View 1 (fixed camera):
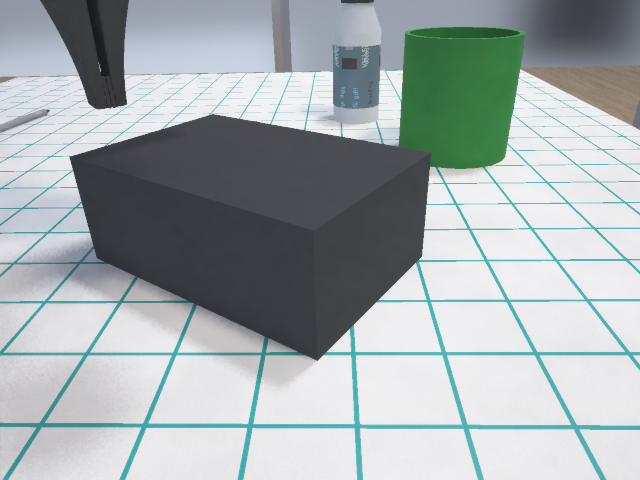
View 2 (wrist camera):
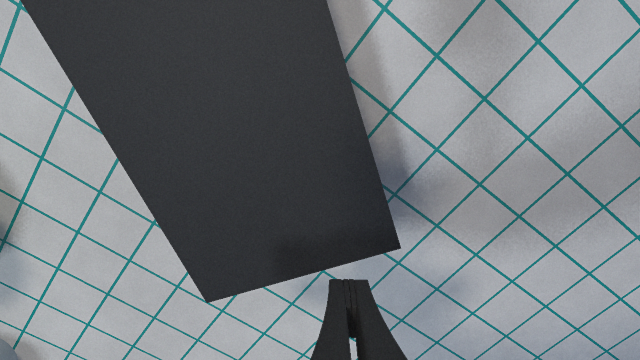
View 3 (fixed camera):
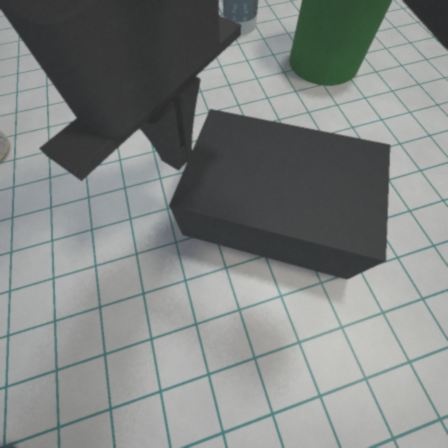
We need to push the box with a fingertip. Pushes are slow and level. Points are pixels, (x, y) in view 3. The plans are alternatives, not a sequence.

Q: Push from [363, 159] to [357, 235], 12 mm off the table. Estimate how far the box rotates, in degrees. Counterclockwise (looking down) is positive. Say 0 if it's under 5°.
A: -36

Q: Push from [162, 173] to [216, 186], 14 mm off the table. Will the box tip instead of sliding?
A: No

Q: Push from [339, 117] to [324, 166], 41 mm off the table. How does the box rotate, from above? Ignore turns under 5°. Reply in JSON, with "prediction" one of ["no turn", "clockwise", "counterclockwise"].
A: {"prediction": "clockwise"}

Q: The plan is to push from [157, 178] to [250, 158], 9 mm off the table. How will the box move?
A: It slides, and turns clockwise by about 30° (seen from above).

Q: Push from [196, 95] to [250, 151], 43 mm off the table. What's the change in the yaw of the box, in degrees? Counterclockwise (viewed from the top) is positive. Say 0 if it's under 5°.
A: 16

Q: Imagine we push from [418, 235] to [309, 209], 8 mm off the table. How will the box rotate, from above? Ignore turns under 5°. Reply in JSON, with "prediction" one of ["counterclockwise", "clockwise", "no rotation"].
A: {"prediction": "no rotation"}
